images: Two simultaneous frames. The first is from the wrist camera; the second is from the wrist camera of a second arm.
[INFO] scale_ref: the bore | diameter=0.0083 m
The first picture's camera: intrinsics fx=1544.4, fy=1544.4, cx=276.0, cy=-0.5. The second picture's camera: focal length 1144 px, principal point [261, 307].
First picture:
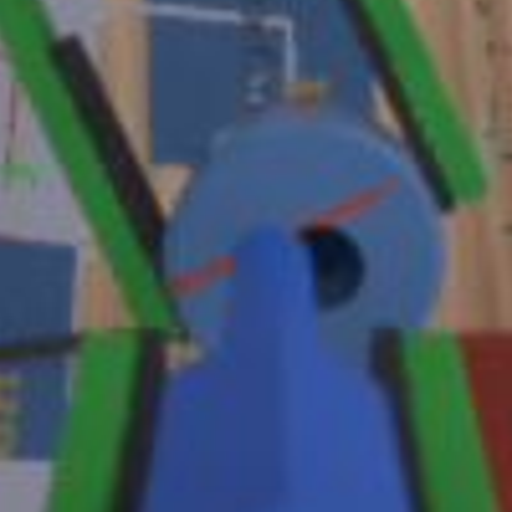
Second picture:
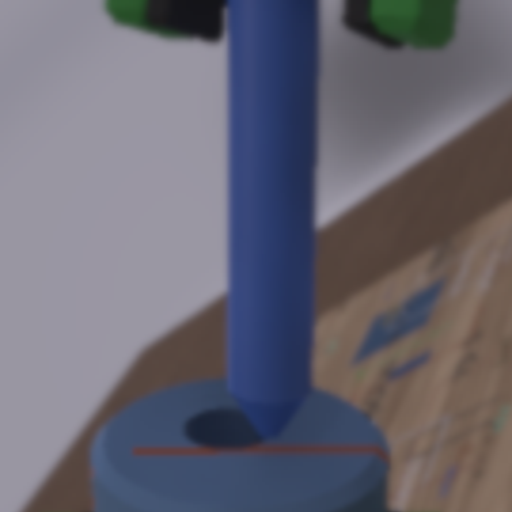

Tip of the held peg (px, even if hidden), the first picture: [269, 252]
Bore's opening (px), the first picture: [321, 267]
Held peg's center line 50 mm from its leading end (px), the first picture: [270, 477]
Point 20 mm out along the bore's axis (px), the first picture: [322, 317]
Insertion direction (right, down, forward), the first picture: [0.03, -0.03, 1.00]
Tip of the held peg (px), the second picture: [270, 435]
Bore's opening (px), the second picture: [228, 428]
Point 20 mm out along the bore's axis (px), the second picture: [226, 216]
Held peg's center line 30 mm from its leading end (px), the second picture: [273, 87]
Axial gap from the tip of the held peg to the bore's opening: 1.1 mm
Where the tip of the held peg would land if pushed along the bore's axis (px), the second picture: [270, 446]
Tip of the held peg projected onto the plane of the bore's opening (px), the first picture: [269, 249]
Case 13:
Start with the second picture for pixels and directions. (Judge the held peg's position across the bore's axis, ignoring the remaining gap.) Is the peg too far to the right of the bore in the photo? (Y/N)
Y
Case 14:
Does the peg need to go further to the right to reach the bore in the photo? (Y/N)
N
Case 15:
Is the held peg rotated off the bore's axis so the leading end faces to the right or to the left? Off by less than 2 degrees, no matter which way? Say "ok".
ok
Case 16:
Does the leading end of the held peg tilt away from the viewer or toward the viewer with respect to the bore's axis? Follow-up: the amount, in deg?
Toward, 5 degrees
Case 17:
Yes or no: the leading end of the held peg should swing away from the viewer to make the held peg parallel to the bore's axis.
Yes
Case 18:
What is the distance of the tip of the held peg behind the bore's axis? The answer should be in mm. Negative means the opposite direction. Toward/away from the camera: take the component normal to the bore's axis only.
-3.5
